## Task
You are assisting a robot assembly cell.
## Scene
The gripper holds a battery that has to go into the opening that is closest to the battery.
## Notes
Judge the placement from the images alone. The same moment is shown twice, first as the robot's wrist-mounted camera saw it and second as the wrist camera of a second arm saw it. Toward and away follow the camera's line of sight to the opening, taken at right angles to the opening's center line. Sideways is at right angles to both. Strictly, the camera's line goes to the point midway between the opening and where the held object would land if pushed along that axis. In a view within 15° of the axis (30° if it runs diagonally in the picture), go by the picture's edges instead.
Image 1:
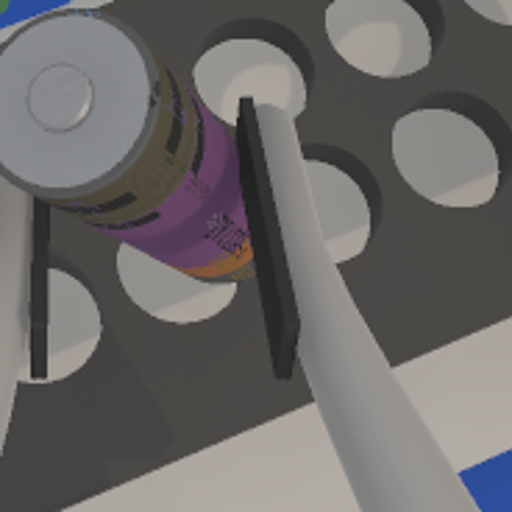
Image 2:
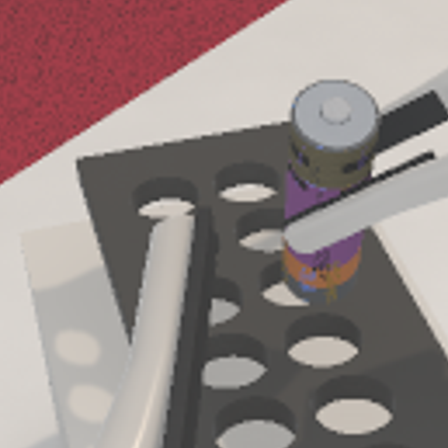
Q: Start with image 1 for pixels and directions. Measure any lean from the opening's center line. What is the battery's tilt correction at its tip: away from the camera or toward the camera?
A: The tip needs 14° toward the camera.
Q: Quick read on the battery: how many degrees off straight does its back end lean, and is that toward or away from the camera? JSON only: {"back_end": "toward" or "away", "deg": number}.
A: {"back_end": "toward", "deg": 14}
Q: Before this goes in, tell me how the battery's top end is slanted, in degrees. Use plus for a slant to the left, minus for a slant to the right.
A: +17°
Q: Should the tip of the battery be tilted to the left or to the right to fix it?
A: The tip should be tilted to the left.
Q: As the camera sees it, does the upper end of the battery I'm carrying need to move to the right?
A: Yes
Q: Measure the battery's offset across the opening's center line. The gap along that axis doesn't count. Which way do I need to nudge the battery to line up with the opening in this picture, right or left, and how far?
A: Left, 3 mm
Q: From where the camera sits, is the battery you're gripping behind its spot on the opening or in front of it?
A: Behind
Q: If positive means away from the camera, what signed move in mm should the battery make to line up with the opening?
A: -2 mm
